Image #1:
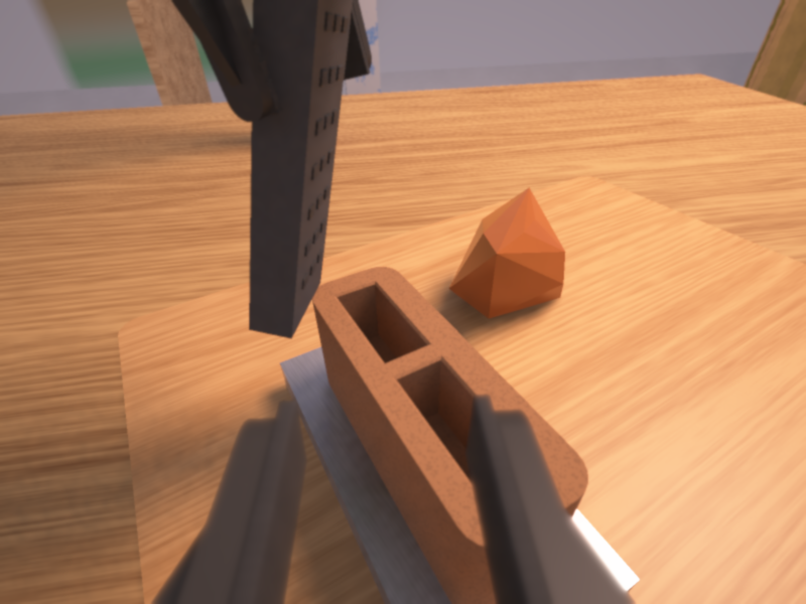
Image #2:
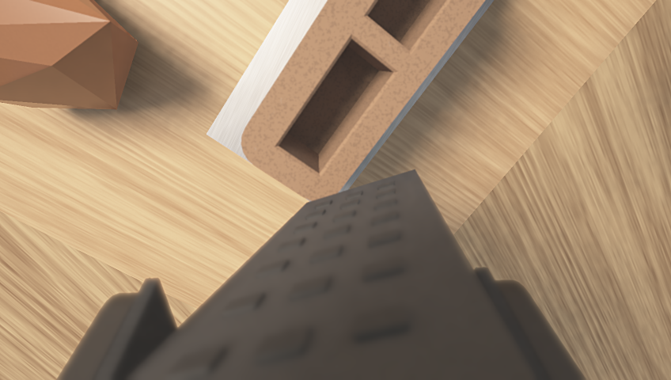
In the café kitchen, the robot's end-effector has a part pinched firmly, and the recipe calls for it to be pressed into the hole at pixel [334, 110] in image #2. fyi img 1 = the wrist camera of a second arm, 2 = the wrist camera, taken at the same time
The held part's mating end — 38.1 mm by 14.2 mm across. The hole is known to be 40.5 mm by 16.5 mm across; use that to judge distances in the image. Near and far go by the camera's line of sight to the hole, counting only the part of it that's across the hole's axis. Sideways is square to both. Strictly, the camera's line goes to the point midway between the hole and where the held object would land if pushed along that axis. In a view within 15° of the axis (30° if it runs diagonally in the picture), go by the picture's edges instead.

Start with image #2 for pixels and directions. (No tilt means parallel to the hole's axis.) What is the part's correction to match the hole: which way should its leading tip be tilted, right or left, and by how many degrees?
Left, 7 degrees
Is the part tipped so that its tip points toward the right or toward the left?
Its tip points toward the right.
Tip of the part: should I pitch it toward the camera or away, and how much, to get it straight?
Toward, 12°
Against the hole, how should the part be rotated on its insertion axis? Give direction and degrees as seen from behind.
Anticlockwise 35°
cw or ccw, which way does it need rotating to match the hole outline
ccw
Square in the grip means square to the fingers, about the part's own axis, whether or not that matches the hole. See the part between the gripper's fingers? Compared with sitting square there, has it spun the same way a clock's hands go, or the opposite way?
It has spun the opposite way to a clock's hands, by 18°.
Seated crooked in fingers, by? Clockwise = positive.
-18°
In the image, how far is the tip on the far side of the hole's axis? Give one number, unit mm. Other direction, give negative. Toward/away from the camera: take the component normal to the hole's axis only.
33
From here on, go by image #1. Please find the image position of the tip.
(288,304)
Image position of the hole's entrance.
(378,317)
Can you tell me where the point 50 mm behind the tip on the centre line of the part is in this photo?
(298,167)
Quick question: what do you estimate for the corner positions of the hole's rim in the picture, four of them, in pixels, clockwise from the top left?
(336,295), (374,282), (428,343), (384,361)
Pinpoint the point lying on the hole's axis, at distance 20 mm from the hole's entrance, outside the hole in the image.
(375,272)
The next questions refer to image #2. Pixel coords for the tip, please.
(365,205)
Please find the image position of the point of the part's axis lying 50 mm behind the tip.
(350,261)
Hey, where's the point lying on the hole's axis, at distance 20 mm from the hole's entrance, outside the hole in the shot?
(338,119)
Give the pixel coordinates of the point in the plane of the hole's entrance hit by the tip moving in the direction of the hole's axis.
(364,201)
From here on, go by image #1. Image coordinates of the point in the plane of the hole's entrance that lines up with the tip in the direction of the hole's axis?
(290,312)
